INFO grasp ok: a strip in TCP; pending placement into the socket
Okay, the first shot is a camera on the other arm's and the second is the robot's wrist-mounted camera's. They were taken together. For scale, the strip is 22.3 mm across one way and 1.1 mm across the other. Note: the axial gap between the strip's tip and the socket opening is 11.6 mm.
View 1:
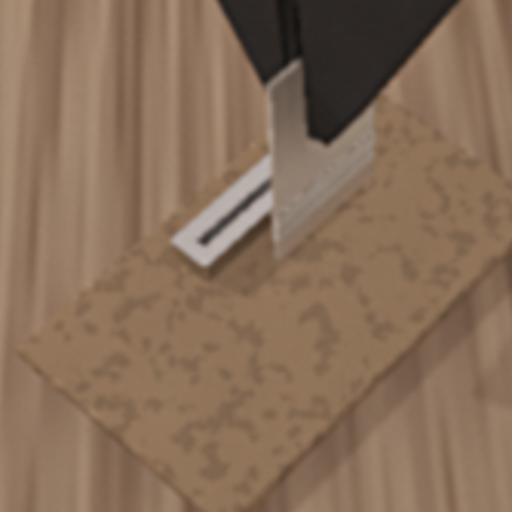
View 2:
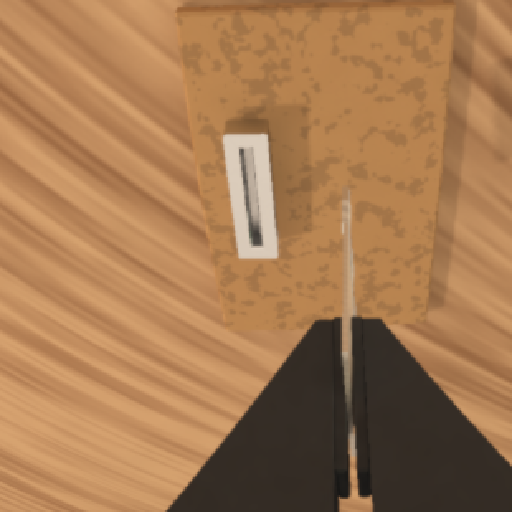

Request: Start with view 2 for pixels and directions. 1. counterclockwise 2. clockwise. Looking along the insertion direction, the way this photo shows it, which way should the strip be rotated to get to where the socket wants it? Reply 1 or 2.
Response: 2
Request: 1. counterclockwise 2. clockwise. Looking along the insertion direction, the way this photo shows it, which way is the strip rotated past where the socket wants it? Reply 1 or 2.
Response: 1
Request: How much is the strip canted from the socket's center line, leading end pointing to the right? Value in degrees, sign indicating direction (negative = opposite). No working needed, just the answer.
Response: 4.2
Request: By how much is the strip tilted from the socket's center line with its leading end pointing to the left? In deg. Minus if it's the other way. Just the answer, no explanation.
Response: -4.2
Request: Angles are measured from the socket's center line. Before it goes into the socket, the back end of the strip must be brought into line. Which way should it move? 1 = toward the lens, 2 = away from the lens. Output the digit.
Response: 2
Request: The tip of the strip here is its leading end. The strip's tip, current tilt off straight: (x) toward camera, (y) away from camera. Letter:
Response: y
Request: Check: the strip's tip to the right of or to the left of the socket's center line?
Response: right
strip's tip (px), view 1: (325, 214)
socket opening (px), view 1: (249, 198)
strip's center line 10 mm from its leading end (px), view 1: (324, 169)
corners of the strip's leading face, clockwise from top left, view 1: (274, 256), (368, 171), (373, 174), (280, 260)
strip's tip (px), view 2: (349, 241)
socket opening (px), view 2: (251, 201)
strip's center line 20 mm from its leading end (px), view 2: (349, 326)
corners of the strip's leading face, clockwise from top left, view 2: (342, 186), (349, 185), (355, 290), (348, 290)
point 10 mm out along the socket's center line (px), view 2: (248, 238)
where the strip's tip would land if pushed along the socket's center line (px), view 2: (344, 198)
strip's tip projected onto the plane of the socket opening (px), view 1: (325, 256)
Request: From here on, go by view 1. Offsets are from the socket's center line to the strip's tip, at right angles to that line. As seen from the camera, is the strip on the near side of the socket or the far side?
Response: near
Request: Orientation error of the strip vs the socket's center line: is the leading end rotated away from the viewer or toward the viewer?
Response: toward
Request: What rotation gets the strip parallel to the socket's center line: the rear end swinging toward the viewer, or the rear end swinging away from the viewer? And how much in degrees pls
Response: toward, 6.1 deg
